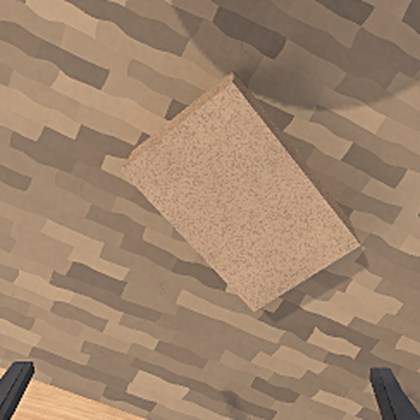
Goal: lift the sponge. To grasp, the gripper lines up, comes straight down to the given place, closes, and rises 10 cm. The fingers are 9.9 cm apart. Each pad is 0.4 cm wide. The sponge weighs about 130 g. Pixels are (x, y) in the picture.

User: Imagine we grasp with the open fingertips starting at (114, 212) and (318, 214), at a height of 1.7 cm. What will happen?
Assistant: A finger hits the sponge on the way in.
